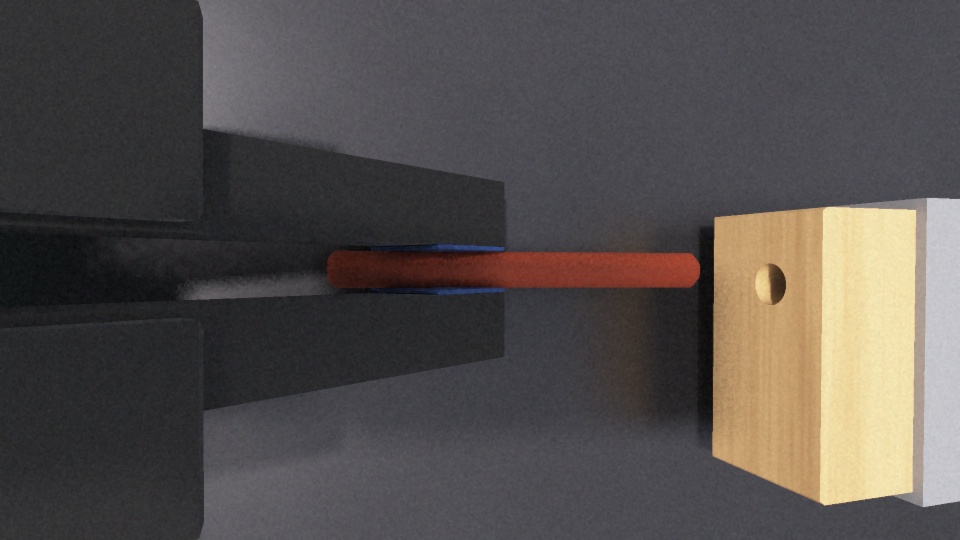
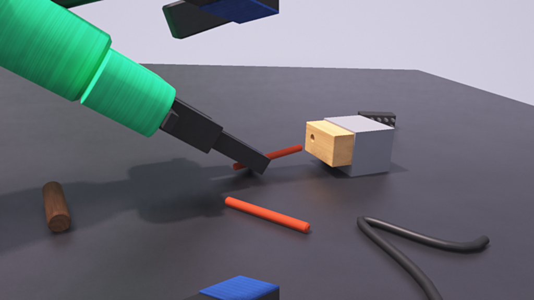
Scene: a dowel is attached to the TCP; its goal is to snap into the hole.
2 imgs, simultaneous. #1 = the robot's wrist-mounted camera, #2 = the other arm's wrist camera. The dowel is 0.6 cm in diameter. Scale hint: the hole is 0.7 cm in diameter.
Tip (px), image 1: (694, 270)
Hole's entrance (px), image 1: (770, 284)
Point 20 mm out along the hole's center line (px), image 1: (667, 285)
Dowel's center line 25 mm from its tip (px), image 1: (555, 269)
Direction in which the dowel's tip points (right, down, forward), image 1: [0.99, 0.00, 0.15]
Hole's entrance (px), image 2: (312, 137)
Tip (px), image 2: (301, 147)
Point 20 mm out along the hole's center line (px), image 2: (291, 140)
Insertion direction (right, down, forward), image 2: [0.92, -0.10, 0.37]
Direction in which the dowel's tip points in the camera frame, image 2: [0.91, -0.26, 0.31]
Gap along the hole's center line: 9 mm
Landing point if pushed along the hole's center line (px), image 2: (310, 146)
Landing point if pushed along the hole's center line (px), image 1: (736, 270)
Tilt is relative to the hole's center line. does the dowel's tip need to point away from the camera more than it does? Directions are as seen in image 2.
yes
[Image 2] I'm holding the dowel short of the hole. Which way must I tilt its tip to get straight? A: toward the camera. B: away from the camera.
B
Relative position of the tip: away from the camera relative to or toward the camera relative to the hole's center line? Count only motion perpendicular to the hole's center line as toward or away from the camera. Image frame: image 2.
Away
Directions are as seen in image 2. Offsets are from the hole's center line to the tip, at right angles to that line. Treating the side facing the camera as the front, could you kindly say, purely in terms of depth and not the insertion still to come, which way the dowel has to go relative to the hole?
Toward the front
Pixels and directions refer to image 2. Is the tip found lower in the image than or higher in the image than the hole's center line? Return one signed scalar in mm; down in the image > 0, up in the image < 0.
7
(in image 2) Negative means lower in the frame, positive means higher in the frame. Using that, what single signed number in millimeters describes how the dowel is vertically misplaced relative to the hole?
-7 mm
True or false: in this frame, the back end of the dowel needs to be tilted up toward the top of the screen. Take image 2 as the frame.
True
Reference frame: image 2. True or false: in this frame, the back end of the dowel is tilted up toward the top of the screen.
False
